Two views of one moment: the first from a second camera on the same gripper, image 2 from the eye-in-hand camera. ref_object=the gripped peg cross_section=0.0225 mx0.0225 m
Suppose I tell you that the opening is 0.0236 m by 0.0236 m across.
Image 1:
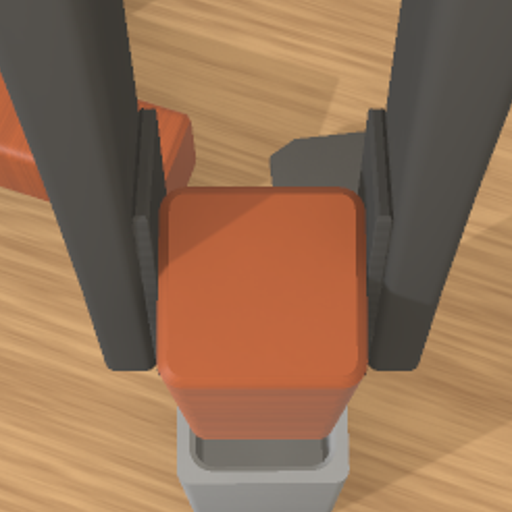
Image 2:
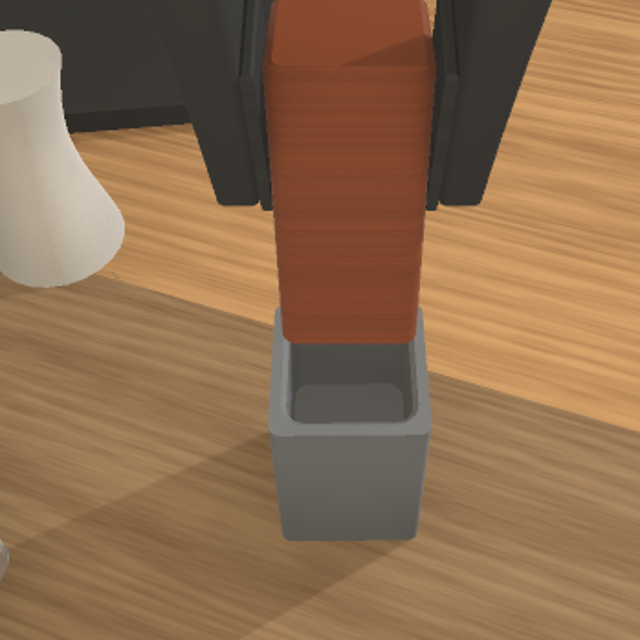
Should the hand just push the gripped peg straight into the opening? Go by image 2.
Not yet. Swing the gripped peg's upper end 5.9 degrees toward the viewer, pivoting on its tip. Then push it straight in.
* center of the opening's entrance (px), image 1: [262, 399]
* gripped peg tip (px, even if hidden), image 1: [262, 369]
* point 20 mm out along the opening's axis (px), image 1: [262, 368]
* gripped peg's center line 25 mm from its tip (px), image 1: [262, 337]
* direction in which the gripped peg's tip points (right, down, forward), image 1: [0.00, 0.16, 0.99]
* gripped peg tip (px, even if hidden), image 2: [349, 299]
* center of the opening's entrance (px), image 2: [349, 365]
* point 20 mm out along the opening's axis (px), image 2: [349, 301]
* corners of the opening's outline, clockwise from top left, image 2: [289, 316], [407, 315], [414, 419], [285, 420]
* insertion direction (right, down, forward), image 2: [0.00, 0.68, 0.73]
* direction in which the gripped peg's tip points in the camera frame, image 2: [0.00, 0.76, 0.66]
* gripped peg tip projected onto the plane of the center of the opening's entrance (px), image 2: [349, 364]
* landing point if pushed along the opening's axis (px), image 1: [262, 400]
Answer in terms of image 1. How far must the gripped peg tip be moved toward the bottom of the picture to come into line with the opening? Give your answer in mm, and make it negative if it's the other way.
-0.2
